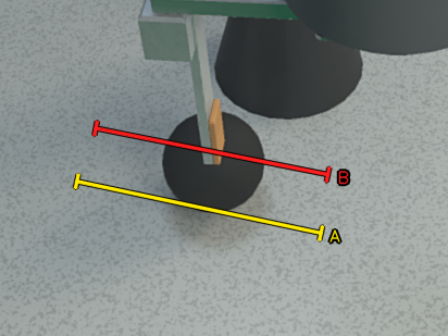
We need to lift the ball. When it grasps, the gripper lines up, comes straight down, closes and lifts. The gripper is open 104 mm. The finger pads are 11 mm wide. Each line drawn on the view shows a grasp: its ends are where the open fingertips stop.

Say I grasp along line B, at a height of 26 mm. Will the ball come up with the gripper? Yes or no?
Yes
